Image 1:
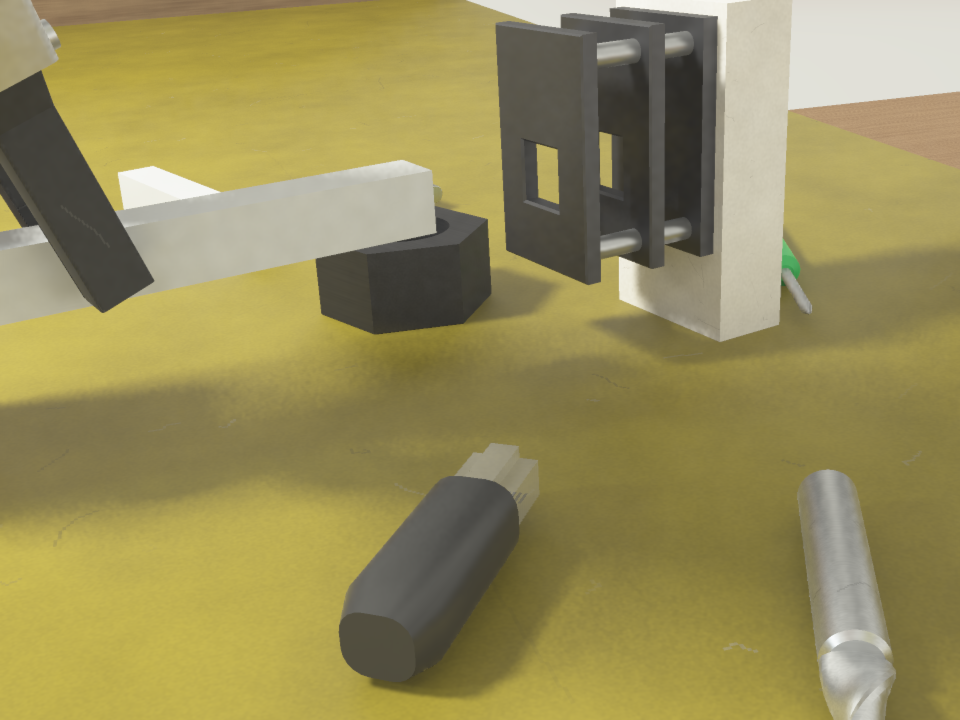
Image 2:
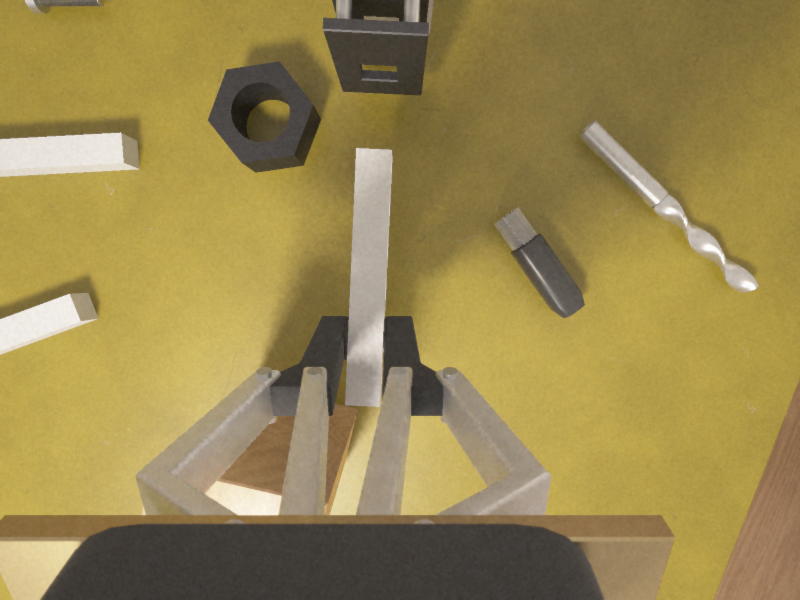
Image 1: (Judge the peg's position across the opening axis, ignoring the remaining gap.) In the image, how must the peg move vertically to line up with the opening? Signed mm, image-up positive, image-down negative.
-0.8 mm
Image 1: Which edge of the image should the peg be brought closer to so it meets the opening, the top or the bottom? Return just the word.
bottom
